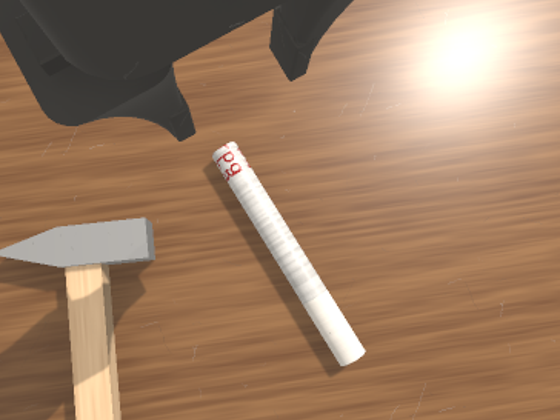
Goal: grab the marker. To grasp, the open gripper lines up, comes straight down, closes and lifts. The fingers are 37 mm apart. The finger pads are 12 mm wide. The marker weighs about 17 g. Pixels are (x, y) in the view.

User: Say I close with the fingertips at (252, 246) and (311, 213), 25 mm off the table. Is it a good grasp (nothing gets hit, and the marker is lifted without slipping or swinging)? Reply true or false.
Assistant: false
